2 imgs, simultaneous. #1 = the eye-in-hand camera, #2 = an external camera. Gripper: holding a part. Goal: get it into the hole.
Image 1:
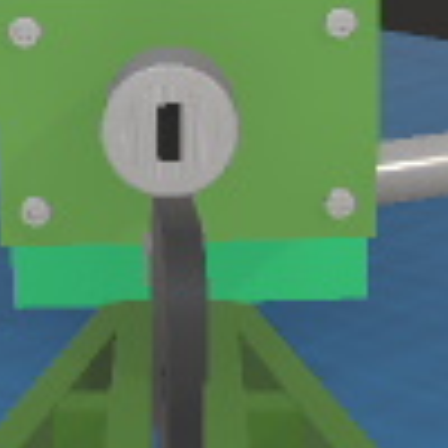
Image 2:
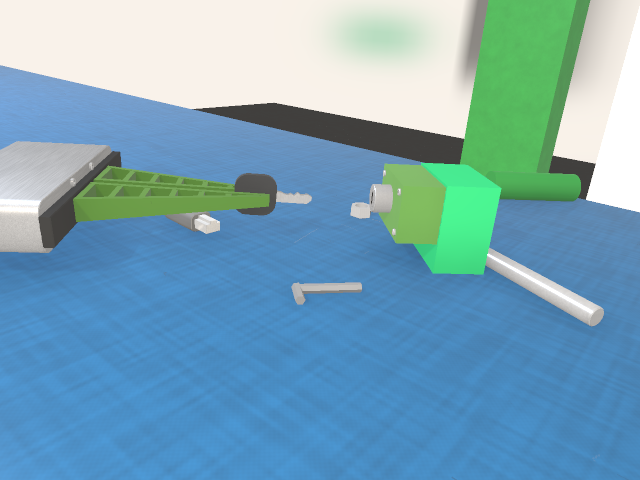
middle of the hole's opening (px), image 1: [169, 132]
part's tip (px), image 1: [155, 243]
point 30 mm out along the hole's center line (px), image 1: [167, 198]
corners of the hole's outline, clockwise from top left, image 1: [155, 104], [180, 103], [182, 161], [158, 161]
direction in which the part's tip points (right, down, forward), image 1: [-0.07, -0.28, 0.96]
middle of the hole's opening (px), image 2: [372, 198]
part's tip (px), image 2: [311, 198]
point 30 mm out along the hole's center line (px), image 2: [327, 196]
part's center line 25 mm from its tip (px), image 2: [273, 195]
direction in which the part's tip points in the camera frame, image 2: [0.98, 0.05, 0.19]
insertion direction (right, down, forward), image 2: [0.99, 0.03, 0.11]
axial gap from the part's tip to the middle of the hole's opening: 40.7 mm
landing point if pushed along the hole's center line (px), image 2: [371, 200]
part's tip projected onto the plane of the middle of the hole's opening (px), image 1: [159, 148]
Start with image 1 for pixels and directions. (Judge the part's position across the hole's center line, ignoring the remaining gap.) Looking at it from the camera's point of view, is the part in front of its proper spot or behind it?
behind
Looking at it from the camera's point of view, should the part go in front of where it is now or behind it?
front
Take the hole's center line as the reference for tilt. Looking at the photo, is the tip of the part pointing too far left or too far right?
It's pointing too far left.
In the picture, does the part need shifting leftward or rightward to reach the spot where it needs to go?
It needs shifting rightward.
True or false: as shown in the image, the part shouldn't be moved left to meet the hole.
True
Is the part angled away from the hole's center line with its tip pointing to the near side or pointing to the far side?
far side
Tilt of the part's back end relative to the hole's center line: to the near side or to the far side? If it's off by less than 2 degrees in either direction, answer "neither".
near side
